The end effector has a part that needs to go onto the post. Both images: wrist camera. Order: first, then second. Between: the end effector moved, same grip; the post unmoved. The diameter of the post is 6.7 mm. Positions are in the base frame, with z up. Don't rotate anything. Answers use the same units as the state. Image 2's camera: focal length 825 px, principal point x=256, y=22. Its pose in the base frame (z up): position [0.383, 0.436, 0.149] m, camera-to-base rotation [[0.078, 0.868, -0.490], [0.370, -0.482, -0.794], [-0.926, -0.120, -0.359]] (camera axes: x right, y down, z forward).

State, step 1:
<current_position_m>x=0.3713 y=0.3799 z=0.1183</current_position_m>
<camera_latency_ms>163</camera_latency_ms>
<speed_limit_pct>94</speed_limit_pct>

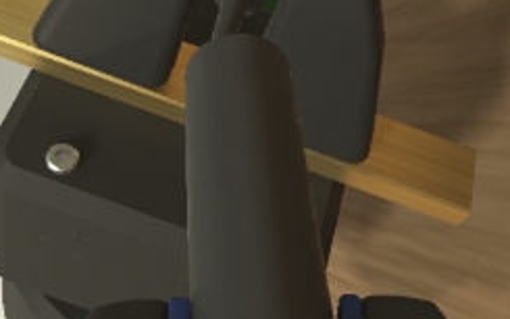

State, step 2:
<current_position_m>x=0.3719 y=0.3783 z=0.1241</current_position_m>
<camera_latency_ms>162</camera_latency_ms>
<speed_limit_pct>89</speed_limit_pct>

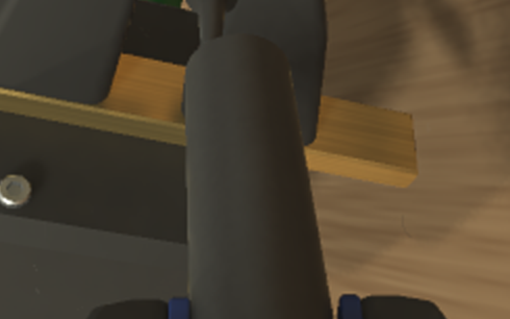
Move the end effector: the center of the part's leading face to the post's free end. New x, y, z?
x=0.3682 y=0.3762 z=0.1259

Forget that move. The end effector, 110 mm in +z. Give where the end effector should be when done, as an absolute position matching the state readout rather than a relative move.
x=0.3719 y=0.3783 z=0.2341

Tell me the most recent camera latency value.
162 ms

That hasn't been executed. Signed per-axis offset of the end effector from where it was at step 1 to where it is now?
x=0.0006 y=-0.0016 z=0.0058
